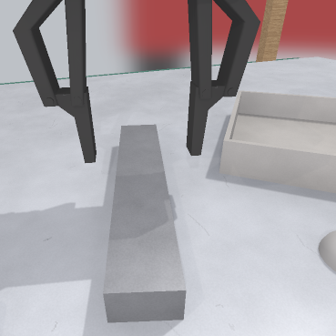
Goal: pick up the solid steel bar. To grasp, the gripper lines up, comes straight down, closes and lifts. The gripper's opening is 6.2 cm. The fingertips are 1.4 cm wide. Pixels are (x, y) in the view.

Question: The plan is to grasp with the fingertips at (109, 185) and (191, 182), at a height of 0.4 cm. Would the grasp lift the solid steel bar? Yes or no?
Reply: Yes
